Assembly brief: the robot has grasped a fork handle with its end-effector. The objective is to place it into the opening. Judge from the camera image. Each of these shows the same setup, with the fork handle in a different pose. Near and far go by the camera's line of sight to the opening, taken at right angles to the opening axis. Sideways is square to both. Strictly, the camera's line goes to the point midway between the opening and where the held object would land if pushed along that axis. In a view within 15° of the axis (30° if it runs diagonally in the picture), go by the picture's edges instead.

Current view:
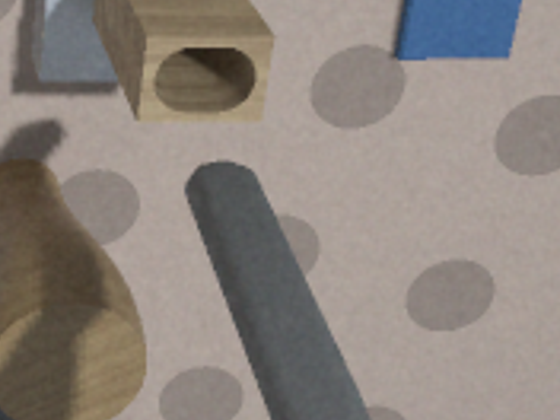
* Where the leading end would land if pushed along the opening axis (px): [195, 135]
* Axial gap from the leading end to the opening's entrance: 12 mm

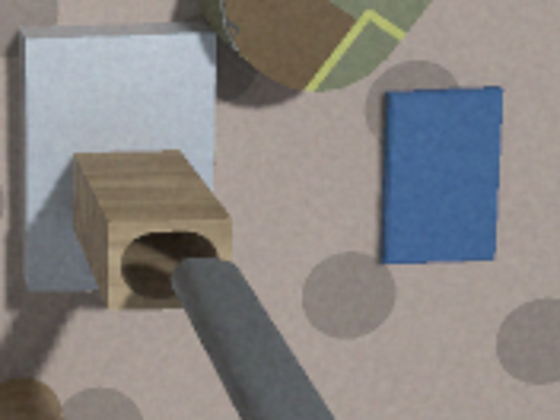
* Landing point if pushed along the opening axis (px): [189, 251]
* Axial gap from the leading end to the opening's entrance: 8 mm

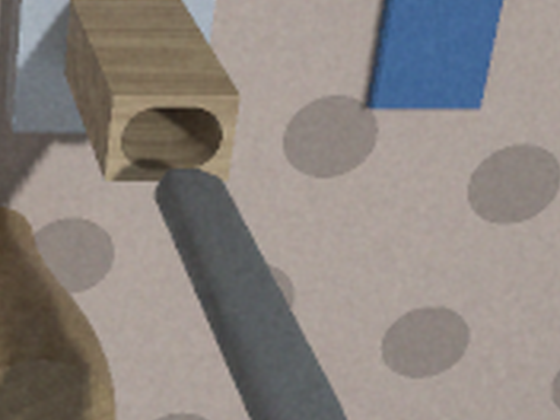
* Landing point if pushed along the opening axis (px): [170, 151]
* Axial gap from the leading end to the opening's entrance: 9 mm

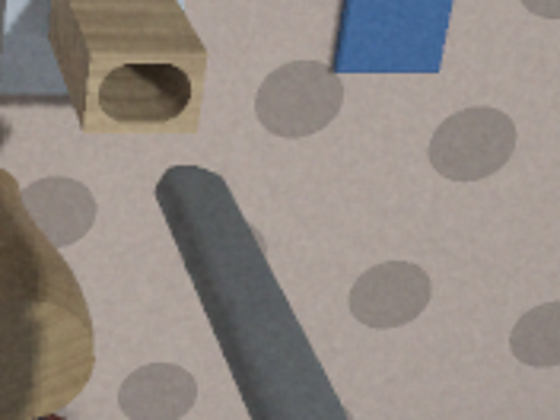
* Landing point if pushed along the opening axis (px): [144, 93]
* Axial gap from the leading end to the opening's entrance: 28 mm

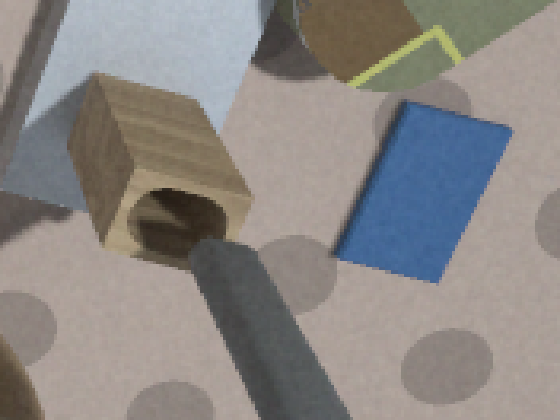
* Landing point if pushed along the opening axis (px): [211, 237]
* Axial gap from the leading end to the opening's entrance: 4 mm
